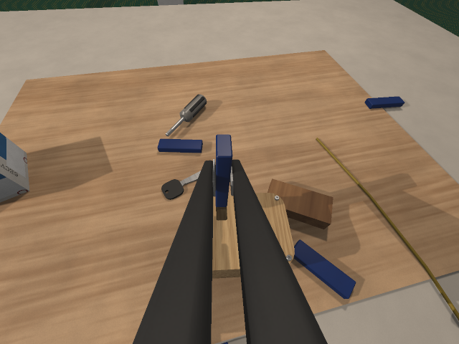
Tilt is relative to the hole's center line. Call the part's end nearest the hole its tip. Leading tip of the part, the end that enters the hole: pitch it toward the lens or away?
Away
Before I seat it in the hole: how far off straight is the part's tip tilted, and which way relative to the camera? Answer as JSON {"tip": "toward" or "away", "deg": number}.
{"tip": "toward", "deg": 3}
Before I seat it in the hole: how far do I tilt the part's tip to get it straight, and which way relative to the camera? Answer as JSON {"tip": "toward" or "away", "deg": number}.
{"tip": "away", "deg": 3}
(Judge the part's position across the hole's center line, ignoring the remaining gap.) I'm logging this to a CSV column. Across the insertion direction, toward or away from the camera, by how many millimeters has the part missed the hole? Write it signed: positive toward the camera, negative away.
-1.7
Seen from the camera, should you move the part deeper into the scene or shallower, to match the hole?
Shallower
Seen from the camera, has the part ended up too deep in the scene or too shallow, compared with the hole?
Too deep
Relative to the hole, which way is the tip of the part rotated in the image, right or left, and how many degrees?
Left, 3 degrees
